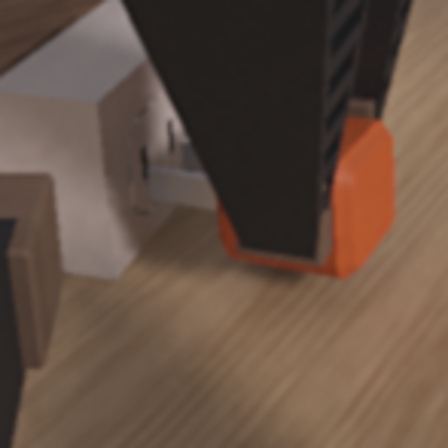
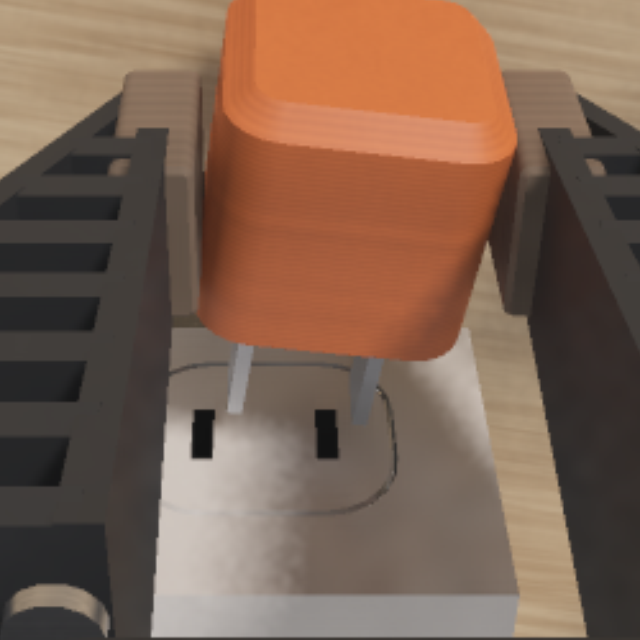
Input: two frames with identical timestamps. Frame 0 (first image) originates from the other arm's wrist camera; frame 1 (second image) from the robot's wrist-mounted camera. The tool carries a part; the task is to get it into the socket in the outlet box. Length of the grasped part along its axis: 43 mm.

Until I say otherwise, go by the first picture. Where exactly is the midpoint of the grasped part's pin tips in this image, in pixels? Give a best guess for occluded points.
x=166, y=168

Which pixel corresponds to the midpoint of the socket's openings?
x=158, y=149

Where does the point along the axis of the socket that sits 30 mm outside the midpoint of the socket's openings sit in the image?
x=305, y=168

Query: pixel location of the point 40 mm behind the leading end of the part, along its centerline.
x=359, y=198

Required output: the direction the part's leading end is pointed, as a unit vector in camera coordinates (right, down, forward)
[-0.88, -0.16, 0.44]

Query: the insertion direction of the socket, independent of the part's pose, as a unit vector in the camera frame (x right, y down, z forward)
[-0.94, -0.14, 0.31]

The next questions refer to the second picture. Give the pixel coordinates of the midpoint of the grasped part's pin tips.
x=296, y=398

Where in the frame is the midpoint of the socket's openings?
x=264, y=434

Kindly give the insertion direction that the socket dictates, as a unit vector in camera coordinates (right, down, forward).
[0.00, 0.84, 0.54]

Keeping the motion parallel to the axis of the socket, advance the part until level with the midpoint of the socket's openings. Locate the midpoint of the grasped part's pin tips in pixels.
x=295, y=419

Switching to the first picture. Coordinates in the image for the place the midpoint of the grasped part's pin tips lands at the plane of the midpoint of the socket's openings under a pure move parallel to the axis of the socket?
x=152, y=166

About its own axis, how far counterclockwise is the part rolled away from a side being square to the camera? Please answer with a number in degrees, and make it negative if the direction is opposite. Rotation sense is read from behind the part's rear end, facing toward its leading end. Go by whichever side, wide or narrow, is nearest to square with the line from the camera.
30

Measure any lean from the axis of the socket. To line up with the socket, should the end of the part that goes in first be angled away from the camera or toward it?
toward

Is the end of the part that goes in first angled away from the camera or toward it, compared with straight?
away

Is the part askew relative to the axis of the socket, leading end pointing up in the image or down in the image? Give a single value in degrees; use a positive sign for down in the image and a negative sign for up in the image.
-1

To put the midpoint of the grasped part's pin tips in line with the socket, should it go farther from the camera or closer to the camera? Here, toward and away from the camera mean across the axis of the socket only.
Farther

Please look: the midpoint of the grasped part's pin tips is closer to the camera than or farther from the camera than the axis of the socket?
Closer

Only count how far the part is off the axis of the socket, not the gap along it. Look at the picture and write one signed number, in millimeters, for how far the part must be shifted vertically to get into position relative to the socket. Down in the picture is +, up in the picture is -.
-3.4 mm

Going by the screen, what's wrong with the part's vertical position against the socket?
It's low

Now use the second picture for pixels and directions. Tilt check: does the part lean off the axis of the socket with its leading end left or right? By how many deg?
Left, 8 deg

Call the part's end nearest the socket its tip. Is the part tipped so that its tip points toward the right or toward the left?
Its tip points toward the left.

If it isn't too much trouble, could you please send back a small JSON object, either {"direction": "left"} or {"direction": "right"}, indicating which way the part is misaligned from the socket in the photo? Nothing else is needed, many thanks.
{"direction": "right"}

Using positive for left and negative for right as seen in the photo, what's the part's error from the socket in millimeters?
-3.2 mm
